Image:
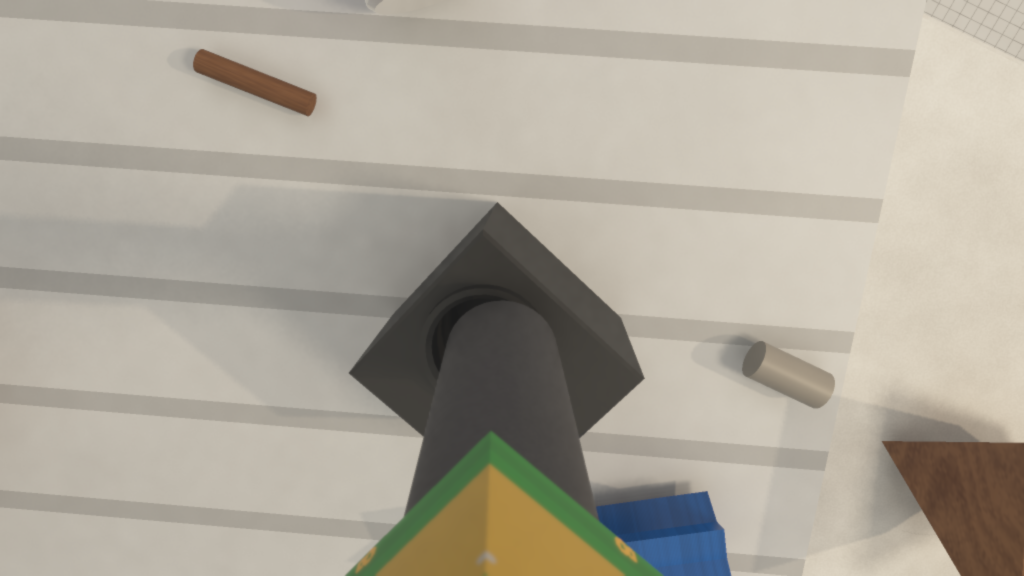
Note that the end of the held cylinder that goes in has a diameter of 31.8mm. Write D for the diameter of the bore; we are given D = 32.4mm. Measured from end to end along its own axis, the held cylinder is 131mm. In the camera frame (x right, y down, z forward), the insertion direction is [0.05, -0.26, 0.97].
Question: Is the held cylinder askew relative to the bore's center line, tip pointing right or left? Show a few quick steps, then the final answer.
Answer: Tip at [501, 351]
50 mm back along its center line: [501, 434]
If it were straight, that would be at [487, 434]
The difference has a component of 13.5 px right
At about 4.71 px/mm, that's 13.5 / 4.71 = 2.9 mm
Its tail end leans asin(2.9 / 50) = 3° that way, so its tip points left
=> Left

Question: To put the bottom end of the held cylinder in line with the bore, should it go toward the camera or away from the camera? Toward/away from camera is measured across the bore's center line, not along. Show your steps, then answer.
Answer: Tip at [501, 351], bore at [483, 351]
Gap along the axis ≈ 9.5 mm
Pushed straight in, it lands at [503, 340]
Its miss has a component of 14.4 px toward the camera
Scale that way ≈ 3.11 px/mm
Offset = 14.4 / 3.11 = 4.6 mm
=> Away

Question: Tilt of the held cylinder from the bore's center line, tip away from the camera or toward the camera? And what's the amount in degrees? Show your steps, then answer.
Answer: If it were straight, the held cylinder would be seen about 21° from end-on
It's seen about 20° from end-on
Its tail end leans 21 - 20 = 1° toward the camera, so its tip points away from the camera
=> Away, 1°
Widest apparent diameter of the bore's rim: 106 px
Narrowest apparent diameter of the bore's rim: 99 px
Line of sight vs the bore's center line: 21°
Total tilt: 3°
